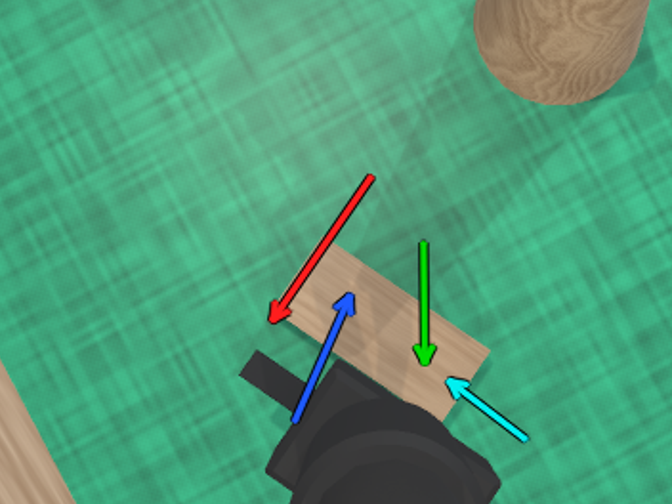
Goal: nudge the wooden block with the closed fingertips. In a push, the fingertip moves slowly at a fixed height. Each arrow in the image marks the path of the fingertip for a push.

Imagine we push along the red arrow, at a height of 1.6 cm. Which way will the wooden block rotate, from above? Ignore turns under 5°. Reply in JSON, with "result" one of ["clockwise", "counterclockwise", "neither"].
{"result": "counterclockwise"}
